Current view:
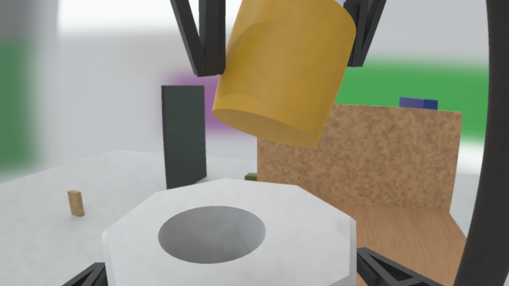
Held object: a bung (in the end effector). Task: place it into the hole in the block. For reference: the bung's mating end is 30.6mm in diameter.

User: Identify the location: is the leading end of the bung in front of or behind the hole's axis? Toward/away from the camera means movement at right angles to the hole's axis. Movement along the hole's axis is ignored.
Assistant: In front
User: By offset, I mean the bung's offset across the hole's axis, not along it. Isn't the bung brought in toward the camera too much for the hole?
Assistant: Yes
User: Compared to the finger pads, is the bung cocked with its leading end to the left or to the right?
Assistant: Left
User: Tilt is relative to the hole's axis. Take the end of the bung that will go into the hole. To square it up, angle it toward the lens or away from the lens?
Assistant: Away from the lens
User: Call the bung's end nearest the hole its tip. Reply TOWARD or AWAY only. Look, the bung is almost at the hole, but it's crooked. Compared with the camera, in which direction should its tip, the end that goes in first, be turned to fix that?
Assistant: AWAY
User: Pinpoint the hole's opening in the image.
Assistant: (211, 230)
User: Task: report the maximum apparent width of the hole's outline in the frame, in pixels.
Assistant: 108 px
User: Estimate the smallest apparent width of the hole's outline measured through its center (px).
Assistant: 57 px
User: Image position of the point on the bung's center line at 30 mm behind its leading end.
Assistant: (295, 26)
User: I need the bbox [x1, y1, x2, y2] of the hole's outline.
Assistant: [158, 205, 266, 263]
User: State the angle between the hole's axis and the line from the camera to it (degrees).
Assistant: 58°
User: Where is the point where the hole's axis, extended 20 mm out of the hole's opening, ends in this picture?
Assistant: (206, 164)
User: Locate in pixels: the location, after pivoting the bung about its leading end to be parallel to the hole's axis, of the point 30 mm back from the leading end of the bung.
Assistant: (263, 4)
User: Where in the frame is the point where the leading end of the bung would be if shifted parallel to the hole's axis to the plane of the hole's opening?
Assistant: (263, 233)
